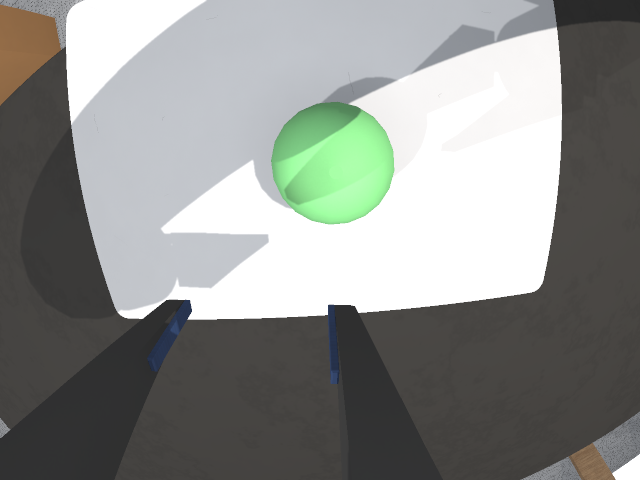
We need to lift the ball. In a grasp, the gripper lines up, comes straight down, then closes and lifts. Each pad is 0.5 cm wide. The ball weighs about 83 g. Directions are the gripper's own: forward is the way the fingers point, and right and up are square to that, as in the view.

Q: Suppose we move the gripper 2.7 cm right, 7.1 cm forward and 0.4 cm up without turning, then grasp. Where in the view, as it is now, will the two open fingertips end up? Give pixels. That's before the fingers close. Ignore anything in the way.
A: [283, 232] and [375, 233]

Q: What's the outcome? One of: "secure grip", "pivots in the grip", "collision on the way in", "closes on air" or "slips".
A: closes on air

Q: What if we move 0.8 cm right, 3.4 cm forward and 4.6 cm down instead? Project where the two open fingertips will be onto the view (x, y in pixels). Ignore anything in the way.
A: [242, 347] and [339, 349]

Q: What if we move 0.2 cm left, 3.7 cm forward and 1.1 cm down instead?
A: [216, 285] and [321, 288]

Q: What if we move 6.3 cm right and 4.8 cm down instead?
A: [355, 401] and [462, 392]

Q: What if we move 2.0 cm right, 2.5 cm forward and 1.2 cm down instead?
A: [256, 300] and [370, 302]

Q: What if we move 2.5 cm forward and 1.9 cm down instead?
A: [216, 313] and [325, 316]

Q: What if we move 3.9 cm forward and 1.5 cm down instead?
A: [222, 290] and [325, 292]

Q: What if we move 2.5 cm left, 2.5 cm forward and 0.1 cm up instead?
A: [159, 271] and [267, 275]

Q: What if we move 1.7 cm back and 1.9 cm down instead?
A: [186, 373] and [327, 382]
